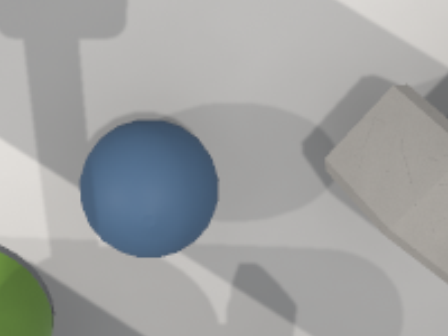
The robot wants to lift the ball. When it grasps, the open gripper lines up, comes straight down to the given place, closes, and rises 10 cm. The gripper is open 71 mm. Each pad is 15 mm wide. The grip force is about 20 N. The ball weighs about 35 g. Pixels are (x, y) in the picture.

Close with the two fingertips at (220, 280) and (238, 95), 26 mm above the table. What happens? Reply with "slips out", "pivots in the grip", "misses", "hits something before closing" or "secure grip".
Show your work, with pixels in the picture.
Way in: clear.
The fingers overlap it by 11 mm from their tips.
They meet a corner or a slope.
That's too steep for friction to hold.
Answer: slips out
